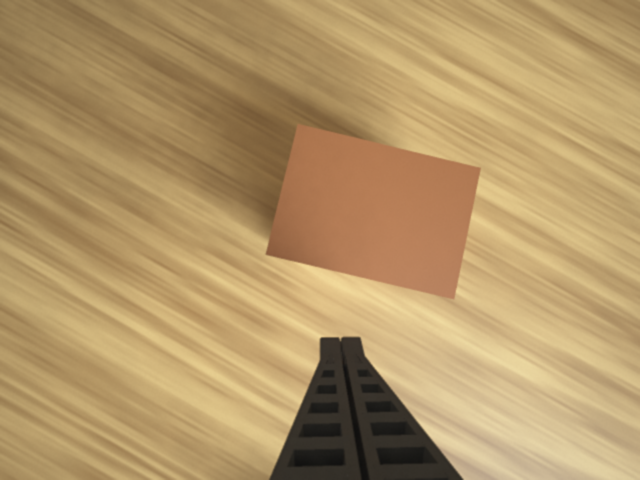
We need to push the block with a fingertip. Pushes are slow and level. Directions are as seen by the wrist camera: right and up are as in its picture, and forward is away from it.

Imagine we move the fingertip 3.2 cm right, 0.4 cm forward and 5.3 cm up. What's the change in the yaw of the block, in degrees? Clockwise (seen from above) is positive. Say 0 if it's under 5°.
-40

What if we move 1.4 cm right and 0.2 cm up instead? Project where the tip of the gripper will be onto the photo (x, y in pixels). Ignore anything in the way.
(374, 343)

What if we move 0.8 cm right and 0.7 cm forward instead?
(357, 341)

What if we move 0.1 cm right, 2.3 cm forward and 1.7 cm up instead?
(338, 293)

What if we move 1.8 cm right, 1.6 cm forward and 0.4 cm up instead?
(377, 325)

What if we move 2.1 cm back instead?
(344, 374)
